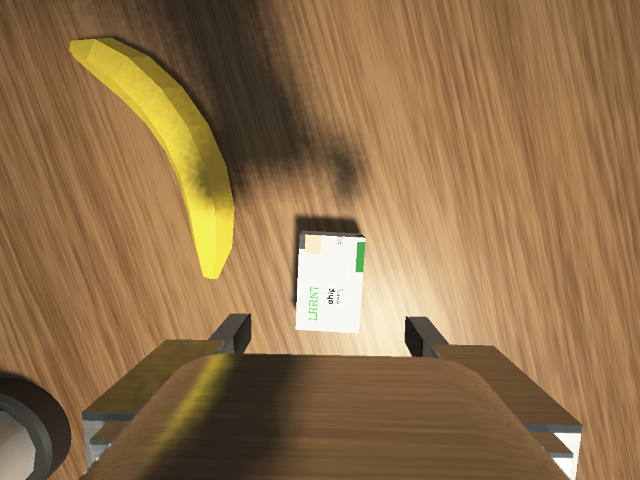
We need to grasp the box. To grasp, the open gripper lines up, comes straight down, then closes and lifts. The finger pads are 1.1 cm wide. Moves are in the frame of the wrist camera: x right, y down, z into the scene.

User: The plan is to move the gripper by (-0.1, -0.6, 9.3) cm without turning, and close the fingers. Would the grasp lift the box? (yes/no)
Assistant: yes
